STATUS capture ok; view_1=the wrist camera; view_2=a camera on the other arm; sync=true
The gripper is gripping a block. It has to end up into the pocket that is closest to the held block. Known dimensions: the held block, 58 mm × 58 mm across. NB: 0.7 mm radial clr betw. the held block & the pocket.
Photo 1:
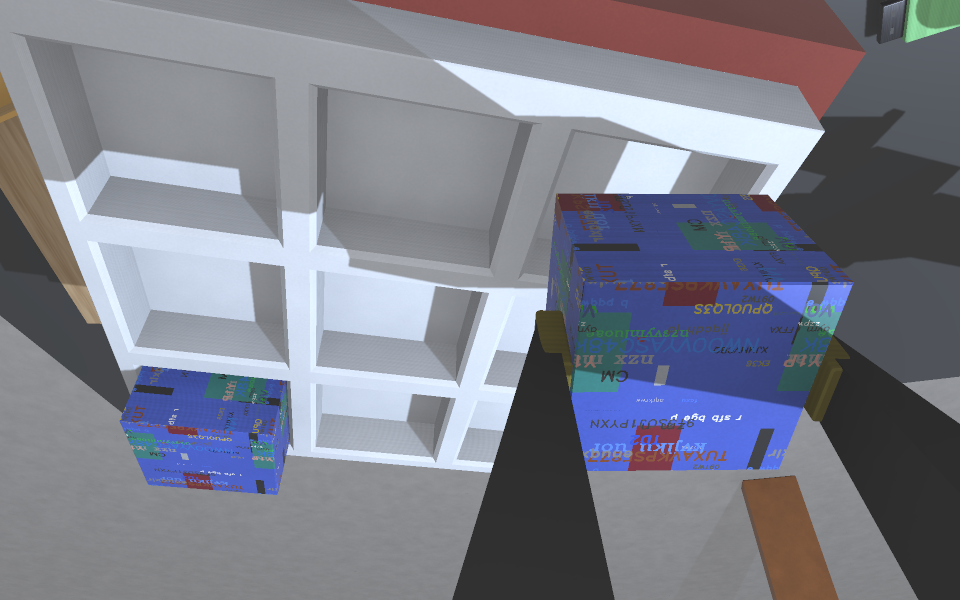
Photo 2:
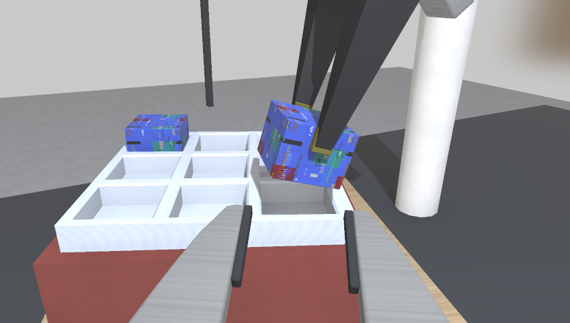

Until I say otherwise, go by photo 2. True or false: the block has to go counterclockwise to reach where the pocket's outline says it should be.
False.
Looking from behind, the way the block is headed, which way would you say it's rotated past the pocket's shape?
Counterclockwise.
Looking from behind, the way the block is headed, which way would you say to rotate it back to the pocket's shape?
Clockwise.
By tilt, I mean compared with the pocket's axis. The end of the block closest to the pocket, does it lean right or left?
It leans left.
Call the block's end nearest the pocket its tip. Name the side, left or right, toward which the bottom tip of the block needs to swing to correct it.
right
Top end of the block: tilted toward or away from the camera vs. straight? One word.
away
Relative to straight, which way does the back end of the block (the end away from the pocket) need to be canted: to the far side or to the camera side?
Camera side
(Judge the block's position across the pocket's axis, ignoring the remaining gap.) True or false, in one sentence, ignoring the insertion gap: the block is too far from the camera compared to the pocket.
True, it is too far from the camera.
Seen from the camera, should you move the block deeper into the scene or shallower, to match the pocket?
Shallower
